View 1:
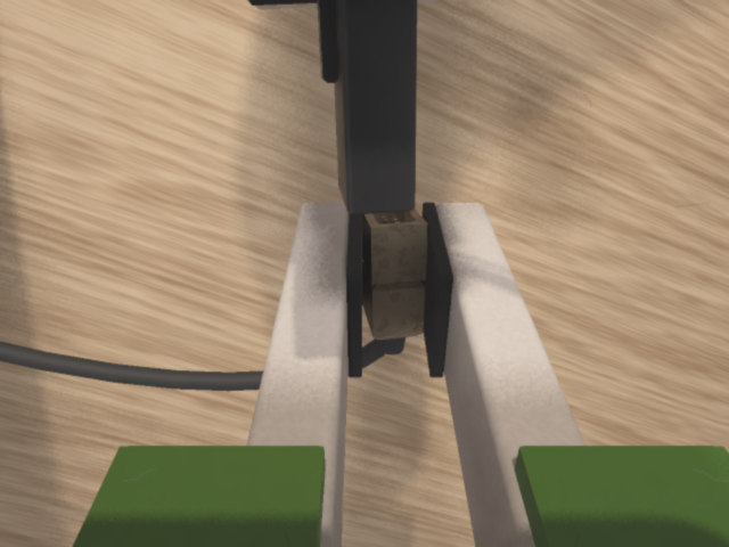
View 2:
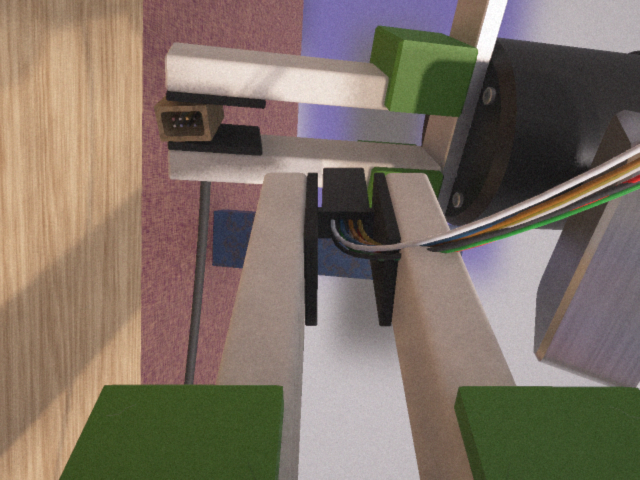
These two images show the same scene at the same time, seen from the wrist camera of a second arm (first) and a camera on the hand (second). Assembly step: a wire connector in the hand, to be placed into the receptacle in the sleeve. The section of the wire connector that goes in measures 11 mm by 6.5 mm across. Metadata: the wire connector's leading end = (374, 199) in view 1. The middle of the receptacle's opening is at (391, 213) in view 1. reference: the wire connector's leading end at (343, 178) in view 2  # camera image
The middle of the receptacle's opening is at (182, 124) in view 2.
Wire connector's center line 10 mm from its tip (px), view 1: (372, 97)
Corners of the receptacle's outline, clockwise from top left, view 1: (367, 206), (403, 204), (417, 221), (377, 224)
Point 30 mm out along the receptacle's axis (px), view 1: (390, 44)
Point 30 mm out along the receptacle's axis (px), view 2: (151, 164)
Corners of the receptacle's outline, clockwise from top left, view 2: (160, 111), (201, 111), (205, 135), (165, 136)
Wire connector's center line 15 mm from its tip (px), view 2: (344, 203)
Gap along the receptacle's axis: 16 mm
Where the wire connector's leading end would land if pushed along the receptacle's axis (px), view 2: (341, 155)
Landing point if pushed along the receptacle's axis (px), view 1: (376, 335)
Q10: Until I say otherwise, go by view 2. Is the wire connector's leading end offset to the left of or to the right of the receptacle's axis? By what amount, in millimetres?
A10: 46 mm right
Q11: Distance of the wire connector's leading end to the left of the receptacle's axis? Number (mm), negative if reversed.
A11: -46
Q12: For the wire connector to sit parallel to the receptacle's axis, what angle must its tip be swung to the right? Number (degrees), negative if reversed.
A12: -1
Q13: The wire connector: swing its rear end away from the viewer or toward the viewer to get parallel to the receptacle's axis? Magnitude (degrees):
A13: 0°
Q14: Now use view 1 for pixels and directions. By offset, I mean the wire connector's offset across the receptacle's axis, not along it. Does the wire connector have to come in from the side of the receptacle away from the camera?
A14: No
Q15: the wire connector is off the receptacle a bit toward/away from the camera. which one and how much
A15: toward, 47 mm
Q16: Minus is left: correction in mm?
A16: 2 mm
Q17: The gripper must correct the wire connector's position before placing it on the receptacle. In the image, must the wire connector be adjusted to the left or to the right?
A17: To the right
